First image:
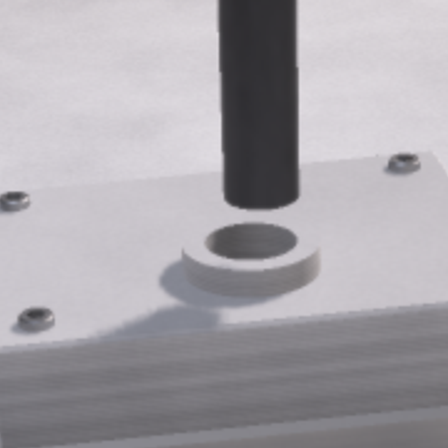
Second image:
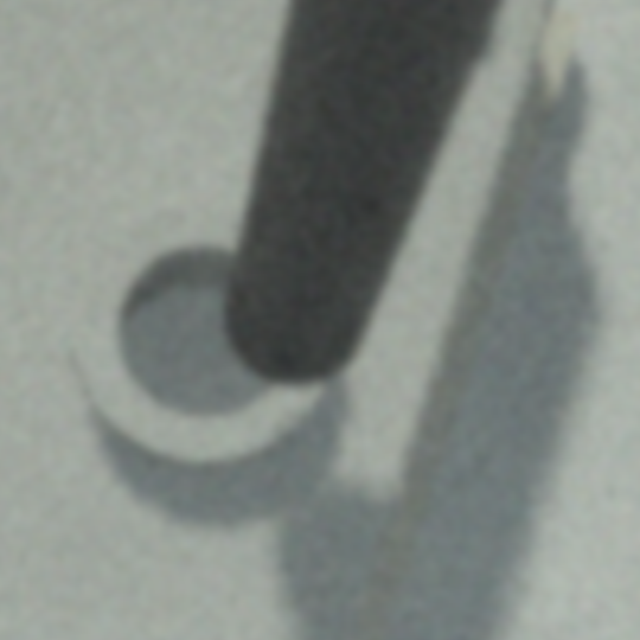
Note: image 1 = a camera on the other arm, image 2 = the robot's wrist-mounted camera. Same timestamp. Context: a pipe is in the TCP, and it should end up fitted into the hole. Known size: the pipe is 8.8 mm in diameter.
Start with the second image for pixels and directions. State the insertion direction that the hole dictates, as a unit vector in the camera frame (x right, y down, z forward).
[0.00, 0.10, 0.99]
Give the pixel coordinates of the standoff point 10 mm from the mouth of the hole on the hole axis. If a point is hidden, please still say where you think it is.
(213, 289)
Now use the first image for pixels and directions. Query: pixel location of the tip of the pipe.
(261, 195)
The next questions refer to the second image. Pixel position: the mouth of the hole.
(205, 331)
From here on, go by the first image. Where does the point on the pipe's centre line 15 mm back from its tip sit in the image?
(258, 72)
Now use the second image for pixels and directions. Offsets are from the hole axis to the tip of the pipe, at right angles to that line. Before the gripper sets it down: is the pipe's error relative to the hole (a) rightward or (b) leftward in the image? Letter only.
a
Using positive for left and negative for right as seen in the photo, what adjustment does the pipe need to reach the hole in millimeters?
+5.1 mm
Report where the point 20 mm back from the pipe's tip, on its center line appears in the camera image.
(325, 221)
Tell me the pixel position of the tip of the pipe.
(295, 316)
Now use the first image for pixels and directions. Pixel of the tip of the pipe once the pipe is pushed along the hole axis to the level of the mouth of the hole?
(262, 258)
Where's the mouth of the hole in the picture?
(250, 241)
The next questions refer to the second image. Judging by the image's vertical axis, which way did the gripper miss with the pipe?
Down
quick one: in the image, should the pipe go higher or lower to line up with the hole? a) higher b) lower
a
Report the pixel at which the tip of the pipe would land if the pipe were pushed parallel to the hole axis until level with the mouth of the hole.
(285, 348)
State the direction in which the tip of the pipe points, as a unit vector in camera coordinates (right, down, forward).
[0.00, 0.10, 0.99]
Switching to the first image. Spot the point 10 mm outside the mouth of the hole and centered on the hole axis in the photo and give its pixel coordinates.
(249, 163)
